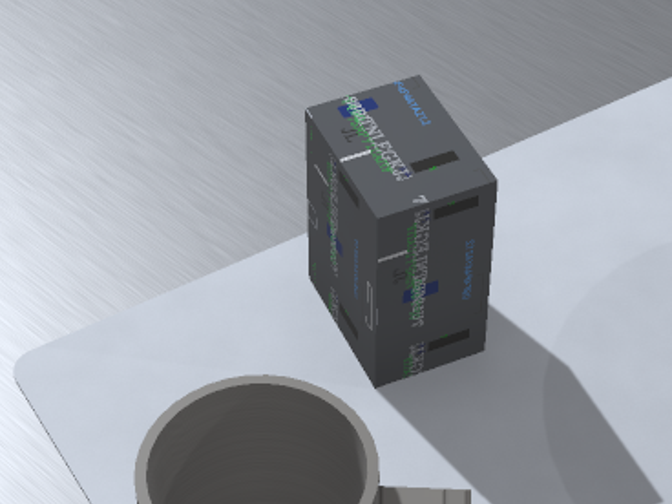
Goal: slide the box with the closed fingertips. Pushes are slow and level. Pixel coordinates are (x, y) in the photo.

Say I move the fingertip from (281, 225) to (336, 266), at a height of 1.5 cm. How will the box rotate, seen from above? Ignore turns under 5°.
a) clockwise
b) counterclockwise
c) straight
b
